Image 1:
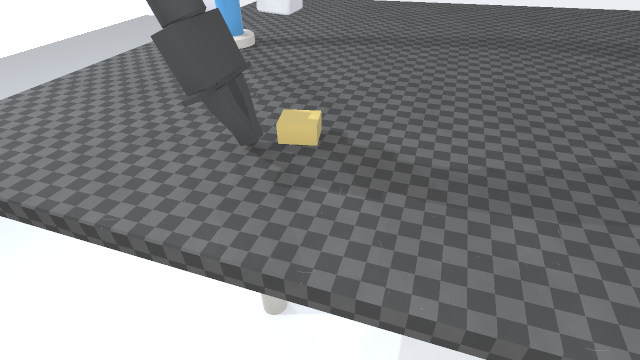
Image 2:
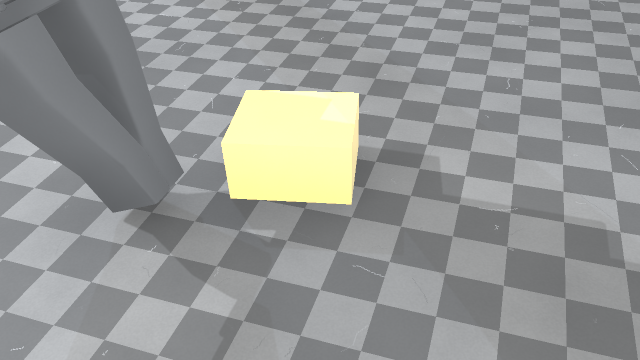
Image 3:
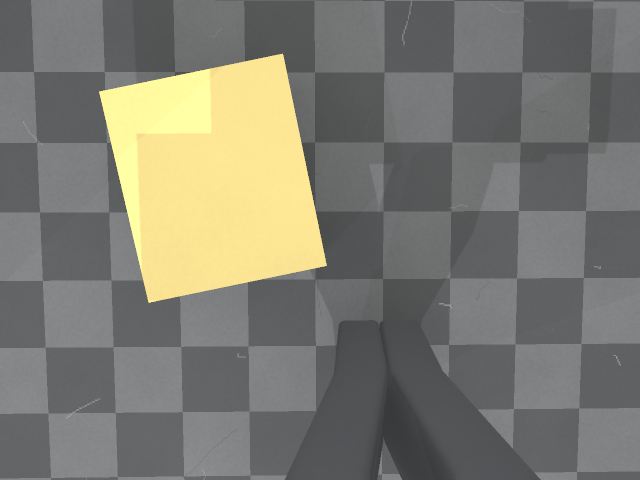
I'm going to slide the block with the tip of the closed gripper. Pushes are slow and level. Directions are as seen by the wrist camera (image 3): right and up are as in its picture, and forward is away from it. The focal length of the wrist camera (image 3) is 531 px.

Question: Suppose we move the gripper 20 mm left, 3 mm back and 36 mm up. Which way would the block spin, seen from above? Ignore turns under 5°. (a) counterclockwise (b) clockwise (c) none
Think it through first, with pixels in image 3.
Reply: The push goes from (377, 357) to (297, 213).
In image 3, it goes mostly up.
The center of mass is at (224, 182).
The push's line passes right of the center of mass.
Pushing up, right of the center of mass, turns it counterclockwise.
Answer: a
